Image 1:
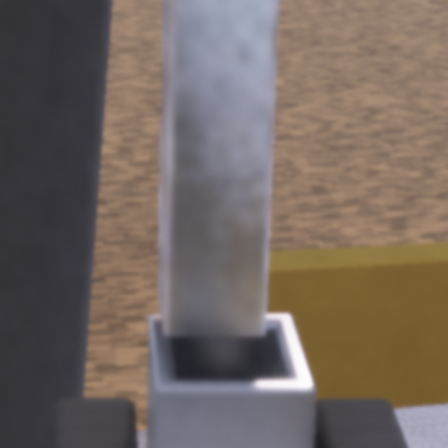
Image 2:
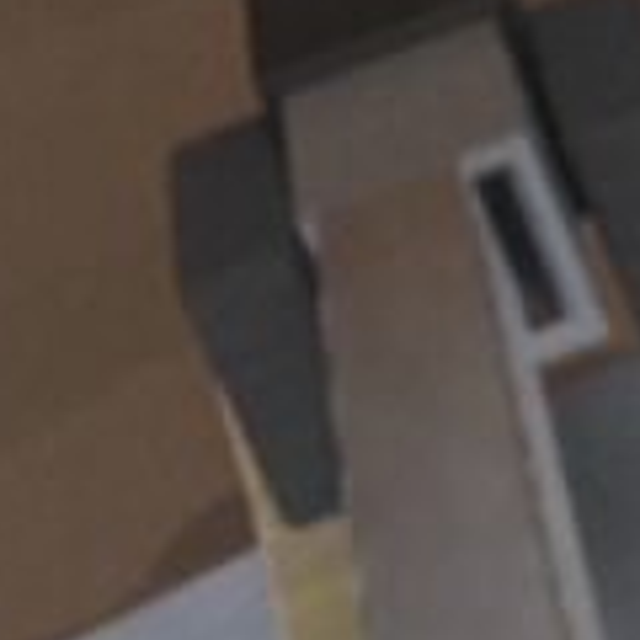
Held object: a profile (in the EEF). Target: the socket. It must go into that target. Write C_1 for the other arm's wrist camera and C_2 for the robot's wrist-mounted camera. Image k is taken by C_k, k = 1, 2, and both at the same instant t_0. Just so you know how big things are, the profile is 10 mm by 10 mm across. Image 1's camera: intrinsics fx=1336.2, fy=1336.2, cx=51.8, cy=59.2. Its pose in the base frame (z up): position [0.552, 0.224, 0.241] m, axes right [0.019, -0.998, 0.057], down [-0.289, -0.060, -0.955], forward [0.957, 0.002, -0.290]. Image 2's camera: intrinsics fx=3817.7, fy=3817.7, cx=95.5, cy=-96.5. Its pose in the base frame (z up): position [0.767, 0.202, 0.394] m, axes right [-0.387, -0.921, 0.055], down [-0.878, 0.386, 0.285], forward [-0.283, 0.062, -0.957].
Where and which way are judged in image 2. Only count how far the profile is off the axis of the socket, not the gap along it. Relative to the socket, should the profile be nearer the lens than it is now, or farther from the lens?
Farther
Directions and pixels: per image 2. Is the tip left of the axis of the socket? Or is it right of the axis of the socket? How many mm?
2 mm left
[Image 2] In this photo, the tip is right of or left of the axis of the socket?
left
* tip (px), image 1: (210, 312)
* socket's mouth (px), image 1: (227, 348)
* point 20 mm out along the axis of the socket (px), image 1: (234, 160)
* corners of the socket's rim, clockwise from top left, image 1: (168, 322), (275, 322), (291, 377), (176, 377)
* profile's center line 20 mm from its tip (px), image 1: (215, 125)
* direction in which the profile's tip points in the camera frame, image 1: [0.01, 0.96, 0.28]
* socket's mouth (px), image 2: (454, 281)
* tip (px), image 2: (414, 257)
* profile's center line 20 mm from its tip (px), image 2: (440, 396)
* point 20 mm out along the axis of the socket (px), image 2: (484, 424)
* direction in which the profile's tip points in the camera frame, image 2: [0.01, -0.30, 0.95]
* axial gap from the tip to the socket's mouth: 2 mm
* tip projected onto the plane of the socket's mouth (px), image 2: (411, 242)
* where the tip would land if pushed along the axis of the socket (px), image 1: (209, 331)
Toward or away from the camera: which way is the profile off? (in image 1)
Away from the camera
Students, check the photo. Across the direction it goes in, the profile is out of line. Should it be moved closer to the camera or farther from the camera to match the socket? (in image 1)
Closer
